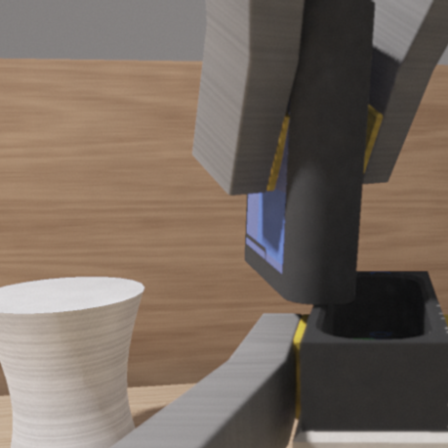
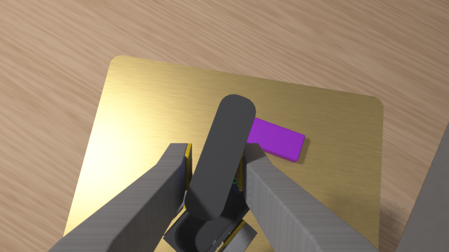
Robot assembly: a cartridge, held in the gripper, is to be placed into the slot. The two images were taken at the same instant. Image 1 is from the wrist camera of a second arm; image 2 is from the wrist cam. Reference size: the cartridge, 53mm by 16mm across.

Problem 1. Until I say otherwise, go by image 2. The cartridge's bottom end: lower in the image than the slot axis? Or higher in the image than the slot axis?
higher
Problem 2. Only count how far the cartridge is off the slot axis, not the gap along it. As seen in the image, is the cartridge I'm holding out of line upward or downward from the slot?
upward
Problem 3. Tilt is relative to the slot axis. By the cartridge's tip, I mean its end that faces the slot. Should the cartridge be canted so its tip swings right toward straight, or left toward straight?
Right
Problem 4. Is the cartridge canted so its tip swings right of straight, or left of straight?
Left
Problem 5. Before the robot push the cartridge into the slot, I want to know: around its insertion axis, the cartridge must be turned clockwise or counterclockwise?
Clockwise
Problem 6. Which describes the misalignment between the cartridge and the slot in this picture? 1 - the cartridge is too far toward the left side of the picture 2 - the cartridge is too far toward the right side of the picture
1
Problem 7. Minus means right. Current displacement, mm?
3.5 mm
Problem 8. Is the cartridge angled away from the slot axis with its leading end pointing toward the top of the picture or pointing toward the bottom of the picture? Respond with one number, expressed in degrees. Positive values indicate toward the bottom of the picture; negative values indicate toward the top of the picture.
-3
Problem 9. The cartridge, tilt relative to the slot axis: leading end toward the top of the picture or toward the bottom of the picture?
up
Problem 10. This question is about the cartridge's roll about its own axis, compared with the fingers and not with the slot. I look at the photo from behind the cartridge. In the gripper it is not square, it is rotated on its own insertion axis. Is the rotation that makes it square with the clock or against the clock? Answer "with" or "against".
against
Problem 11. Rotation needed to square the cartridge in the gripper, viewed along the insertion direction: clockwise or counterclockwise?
Counterclockwise
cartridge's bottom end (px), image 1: (294, 277)
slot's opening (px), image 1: (376, 299)
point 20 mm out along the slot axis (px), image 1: (376, 208)
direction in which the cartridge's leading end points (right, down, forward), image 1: [-0.07, 0.98, 0.20]
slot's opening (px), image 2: (218, 210)
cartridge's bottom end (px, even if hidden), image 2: (212, 164)
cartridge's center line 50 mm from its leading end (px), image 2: (219, 157)
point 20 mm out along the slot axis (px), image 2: (219, 211)
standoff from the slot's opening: 1.3 mm
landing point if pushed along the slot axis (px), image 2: (212, 164)
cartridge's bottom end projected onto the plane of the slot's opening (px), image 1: (294, 282)
